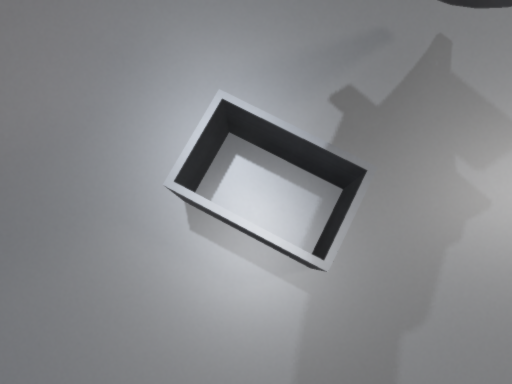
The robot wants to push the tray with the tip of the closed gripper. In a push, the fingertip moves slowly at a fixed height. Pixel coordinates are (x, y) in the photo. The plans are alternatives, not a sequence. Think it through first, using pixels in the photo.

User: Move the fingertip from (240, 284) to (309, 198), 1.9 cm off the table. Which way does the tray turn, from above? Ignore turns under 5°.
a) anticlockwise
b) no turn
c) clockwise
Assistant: Center of mass: (268, 188)
Looking along the push, its line passes 2.3 cm right of the center of mass.
Pushing on the right turns it counterclockwise.
Answer: a

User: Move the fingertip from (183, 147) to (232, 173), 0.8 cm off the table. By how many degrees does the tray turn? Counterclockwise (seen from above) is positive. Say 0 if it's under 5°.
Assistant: Center of mass: (268, 188)
Looking along the push, its line passes 0.1 cm left of the center of mass.
That leaves almost no lever to turn it.
Answer: 0
